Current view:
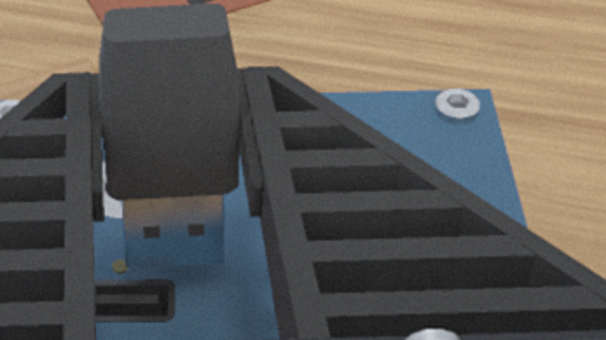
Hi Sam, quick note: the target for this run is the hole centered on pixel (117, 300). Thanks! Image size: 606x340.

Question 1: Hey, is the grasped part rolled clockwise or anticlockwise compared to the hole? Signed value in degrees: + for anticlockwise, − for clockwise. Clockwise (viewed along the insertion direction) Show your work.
Across its tip, its midline runs from (125, 257) to (223, 252)
Matched to the hole, that would run from (125, 254) to (223, 255)
So it's rolled about 6° anticlockwise
So: 6

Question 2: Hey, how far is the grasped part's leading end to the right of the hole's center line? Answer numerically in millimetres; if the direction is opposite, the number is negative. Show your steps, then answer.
Tip at (173, 254), hole at (117, 300)
Gap along the axis ≈ 2.8 mm
Pushed straight in, it lands at (175, 270)
Its miss has a component of 60.7 px to the right
Scale that way ≈ 8.16 px/mm
Offset = 60.7 / 8.16 = 7.4 mm
So: 7.4

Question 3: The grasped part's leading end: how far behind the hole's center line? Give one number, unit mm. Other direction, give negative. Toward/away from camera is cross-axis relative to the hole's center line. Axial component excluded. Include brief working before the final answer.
Tip at (173, 254), hole at (117, 300)
Gap along the axis ≈ 2.8 mm
Pushed straight in, it lands at (175, 270)
Its miss has a component of 24.4 px away from the viewer
Scale that way ≈ 6.37 px/mm
Offset = 24.4 / 6.37 = 3.8 mm
So: 3.8

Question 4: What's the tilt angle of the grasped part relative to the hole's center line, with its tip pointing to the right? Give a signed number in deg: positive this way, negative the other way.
-3

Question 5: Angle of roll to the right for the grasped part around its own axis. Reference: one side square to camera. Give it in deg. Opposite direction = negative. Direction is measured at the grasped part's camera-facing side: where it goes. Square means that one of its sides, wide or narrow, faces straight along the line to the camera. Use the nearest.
3

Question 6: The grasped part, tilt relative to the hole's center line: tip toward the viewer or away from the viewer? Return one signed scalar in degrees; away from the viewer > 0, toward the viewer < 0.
-7

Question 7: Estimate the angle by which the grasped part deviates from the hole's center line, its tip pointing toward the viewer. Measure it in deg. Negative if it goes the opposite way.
7

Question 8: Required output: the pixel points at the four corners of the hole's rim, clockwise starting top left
(69, 285), (169, 284), (167, 316), (65, 316)

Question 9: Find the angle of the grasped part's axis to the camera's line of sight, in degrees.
48

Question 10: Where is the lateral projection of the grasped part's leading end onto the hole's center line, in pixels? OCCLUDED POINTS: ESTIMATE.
(115, 285)

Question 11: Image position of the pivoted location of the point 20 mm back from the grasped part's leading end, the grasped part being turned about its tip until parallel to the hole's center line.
(163, 135)
